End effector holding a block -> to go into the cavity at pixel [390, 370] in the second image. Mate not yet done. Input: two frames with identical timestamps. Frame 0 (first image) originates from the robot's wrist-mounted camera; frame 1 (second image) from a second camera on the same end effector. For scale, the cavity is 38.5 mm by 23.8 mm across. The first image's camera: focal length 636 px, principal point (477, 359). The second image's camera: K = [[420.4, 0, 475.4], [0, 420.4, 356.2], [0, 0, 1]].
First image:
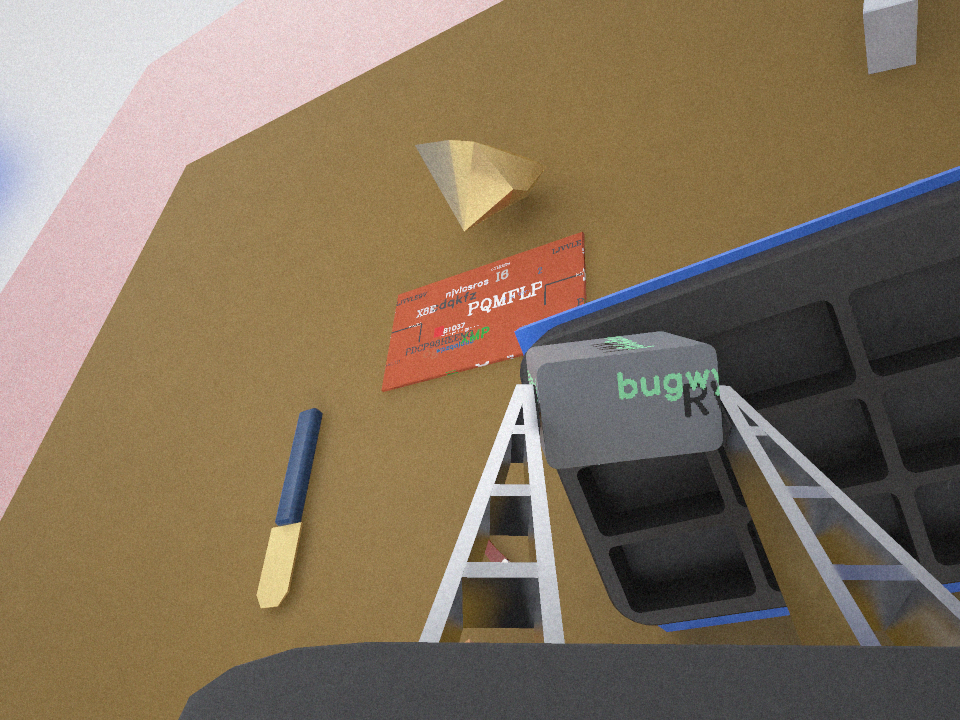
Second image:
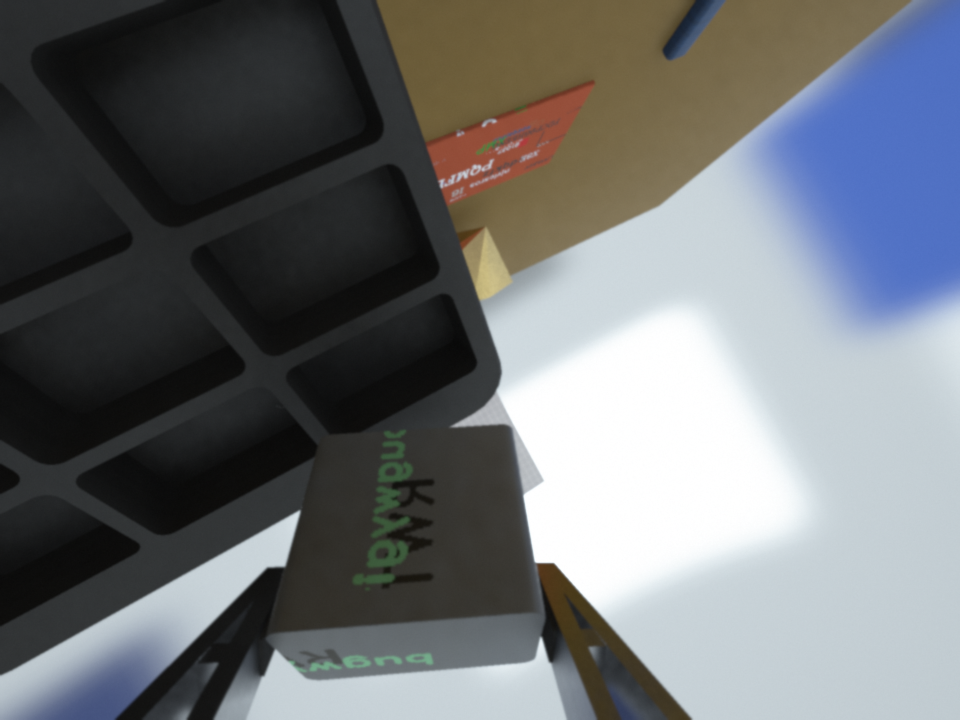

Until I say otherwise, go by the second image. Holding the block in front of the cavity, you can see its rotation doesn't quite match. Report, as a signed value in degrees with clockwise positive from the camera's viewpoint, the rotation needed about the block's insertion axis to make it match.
-15 degrees
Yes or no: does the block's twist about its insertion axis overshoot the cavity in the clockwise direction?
Yes
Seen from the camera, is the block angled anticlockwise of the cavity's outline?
No
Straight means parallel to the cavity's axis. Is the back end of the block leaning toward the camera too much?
No
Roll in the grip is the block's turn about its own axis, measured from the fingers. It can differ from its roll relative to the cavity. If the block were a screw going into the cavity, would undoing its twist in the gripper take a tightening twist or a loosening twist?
It would take a tightening twist of 7 degrees.
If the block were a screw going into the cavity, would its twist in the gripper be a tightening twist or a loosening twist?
It would be a loosening twist of 7 degrees.
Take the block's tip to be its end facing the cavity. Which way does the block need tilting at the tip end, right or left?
Left
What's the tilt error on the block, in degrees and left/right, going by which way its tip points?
21° right
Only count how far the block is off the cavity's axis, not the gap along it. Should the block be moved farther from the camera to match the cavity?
No
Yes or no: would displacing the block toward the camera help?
Yes
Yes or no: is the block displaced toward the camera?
No
